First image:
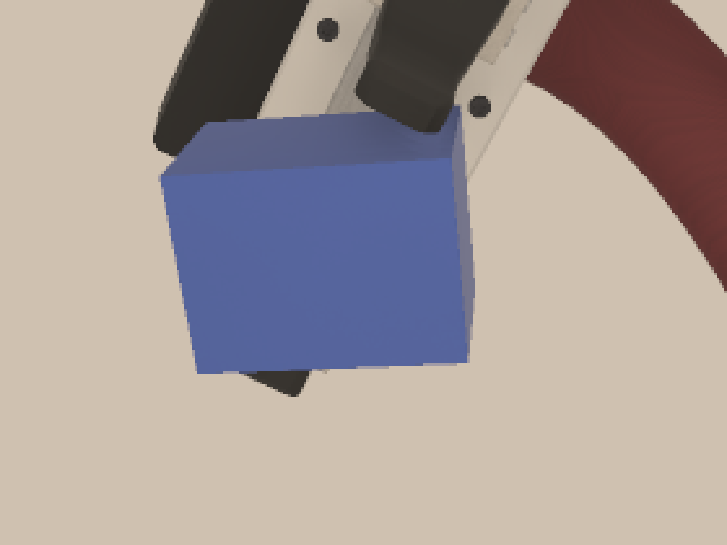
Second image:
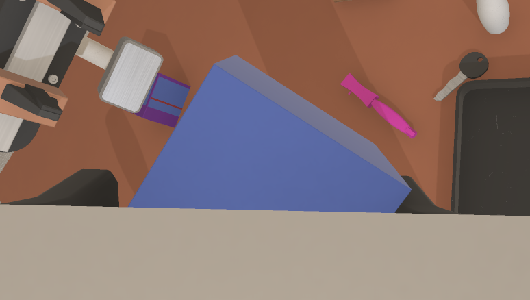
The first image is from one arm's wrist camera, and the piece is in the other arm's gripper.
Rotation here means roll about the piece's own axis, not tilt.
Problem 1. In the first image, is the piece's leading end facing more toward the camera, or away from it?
toward

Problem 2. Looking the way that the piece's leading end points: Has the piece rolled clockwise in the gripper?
yes

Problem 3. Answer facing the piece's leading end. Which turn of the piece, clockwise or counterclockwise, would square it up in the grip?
clockwise
